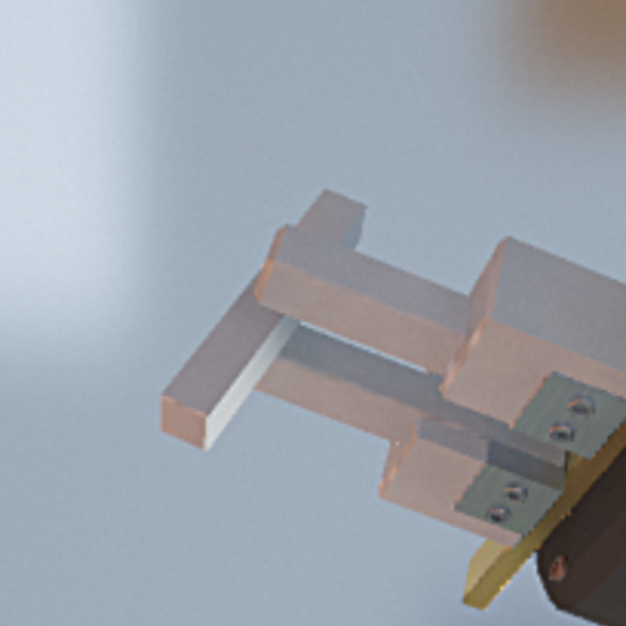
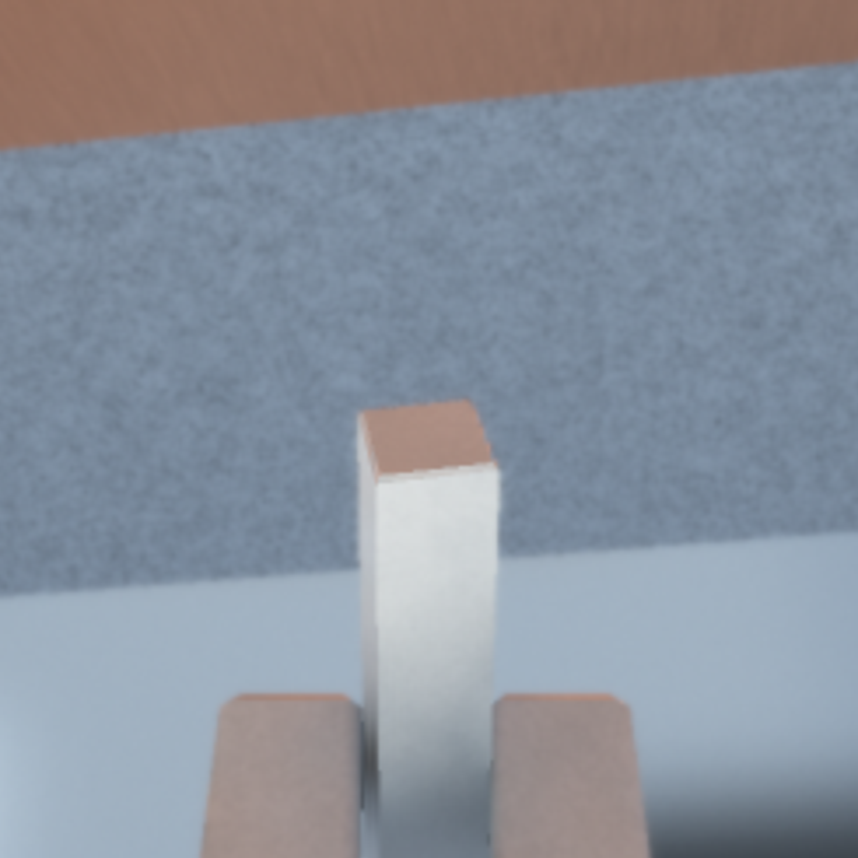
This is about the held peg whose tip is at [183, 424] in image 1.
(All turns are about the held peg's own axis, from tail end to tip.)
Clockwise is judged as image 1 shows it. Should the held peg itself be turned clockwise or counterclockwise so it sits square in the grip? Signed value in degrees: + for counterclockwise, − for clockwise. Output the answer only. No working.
-10.9

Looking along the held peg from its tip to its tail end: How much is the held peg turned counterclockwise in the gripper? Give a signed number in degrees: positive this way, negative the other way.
10.9

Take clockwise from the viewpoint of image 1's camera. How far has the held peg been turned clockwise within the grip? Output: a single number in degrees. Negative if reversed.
-10.9
